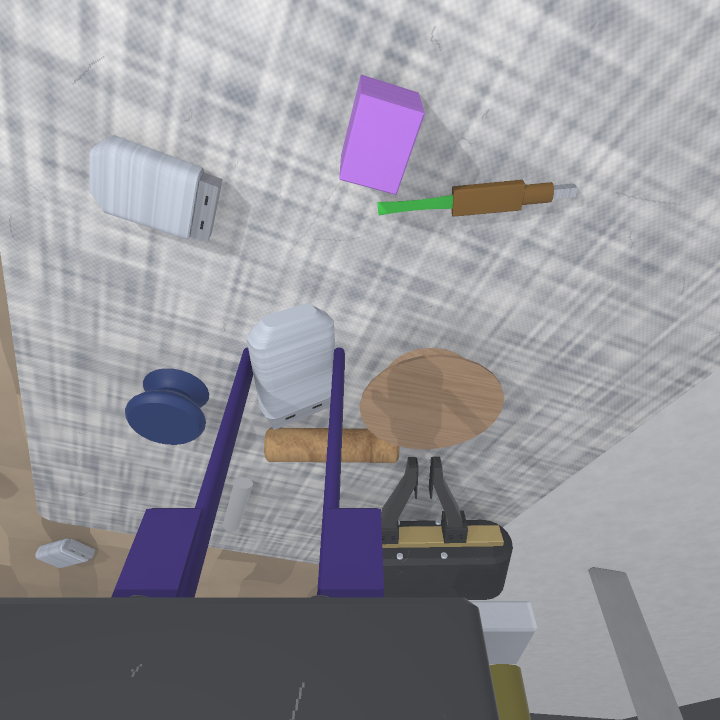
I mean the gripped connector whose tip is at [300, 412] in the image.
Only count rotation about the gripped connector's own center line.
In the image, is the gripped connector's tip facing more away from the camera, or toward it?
away
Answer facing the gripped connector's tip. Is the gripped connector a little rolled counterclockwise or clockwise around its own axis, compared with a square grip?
clockwise
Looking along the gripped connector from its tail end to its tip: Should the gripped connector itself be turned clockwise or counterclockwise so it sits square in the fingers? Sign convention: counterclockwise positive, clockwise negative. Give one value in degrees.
-30.7
